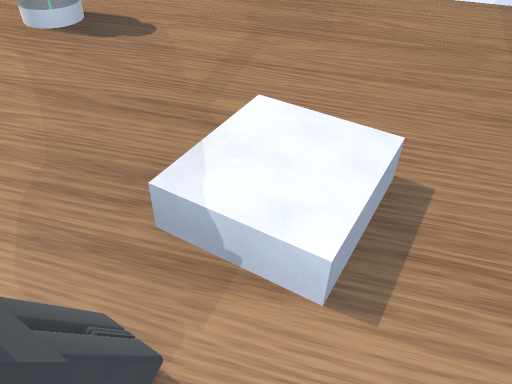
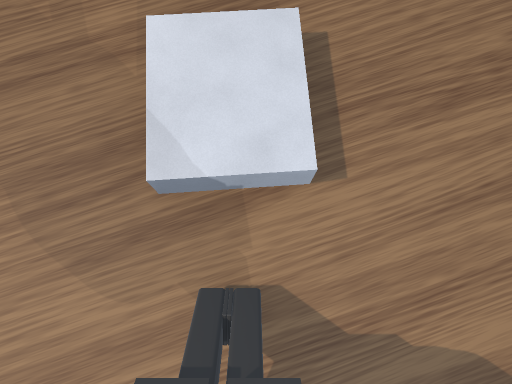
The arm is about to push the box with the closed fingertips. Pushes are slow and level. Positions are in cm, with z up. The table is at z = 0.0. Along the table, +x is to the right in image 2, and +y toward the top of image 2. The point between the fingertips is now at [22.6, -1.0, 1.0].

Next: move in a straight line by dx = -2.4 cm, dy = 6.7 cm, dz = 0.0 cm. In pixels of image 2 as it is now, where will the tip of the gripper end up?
[184, 162]

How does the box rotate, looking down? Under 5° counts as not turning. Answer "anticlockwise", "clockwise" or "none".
clockwise

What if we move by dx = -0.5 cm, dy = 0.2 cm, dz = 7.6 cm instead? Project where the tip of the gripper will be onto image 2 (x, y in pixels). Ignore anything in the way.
[193, 303]

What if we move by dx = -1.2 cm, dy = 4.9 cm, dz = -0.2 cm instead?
[208, 199]
